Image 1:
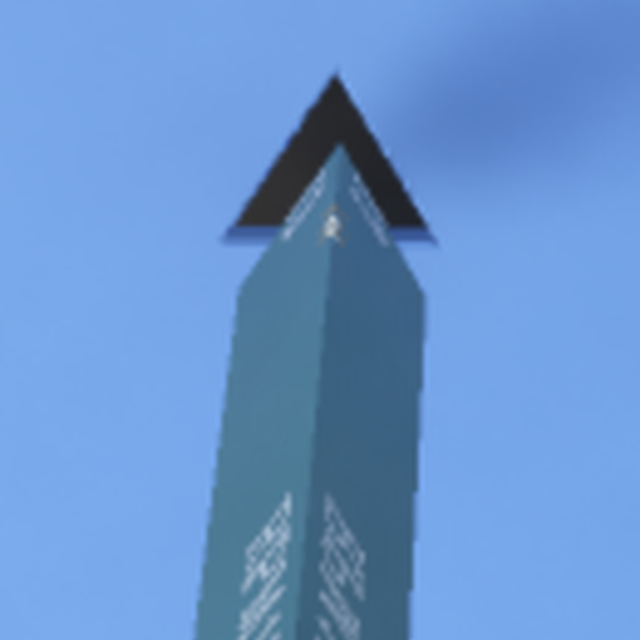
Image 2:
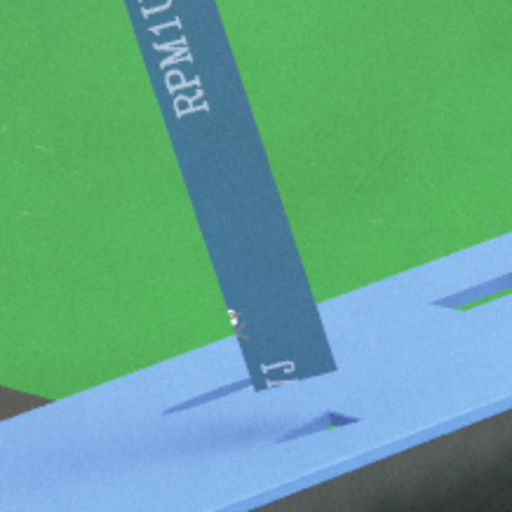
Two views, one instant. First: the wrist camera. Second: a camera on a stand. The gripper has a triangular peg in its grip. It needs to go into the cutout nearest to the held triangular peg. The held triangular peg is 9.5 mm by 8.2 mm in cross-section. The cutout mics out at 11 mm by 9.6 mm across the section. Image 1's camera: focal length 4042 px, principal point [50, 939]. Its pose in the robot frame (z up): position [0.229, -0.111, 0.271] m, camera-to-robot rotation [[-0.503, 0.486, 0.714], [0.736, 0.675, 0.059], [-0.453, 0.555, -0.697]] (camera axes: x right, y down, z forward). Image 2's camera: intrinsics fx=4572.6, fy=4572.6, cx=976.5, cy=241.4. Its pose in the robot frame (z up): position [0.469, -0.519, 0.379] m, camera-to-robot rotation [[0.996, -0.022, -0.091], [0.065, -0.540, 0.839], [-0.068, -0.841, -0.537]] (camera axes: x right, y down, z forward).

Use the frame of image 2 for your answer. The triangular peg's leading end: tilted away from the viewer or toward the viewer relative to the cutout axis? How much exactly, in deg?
2° away
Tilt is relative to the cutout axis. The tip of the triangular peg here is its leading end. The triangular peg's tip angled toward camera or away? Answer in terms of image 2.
away
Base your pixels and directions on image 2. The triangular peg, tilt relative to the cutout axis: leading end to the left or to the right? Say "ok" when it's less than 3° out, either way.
ok
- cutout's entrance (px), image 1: [332, 187]
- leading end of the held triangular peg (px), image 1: [335, 243]
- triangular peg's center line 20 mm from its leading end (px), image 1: [317, 443]
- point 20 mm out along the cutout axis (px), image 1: [325, 385]
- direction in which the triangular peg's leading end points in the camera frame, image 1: [0.10, -0.60, 0.80]
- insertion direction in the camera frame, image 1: [0.07, -0.62, 0.79]
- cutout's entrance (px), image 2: [317, 425]
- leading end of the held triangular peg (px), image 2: [301, 374]
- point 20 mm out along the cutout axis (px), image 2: [263, 253]
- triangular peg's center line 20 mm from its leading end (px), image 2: [244, 203]
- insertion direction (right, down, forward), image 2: [0.27, 0.94, 0.21]
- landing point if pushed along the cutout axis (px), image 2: [317, 425]
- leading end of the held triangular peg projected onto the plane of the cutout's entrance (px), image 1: [336, 187]
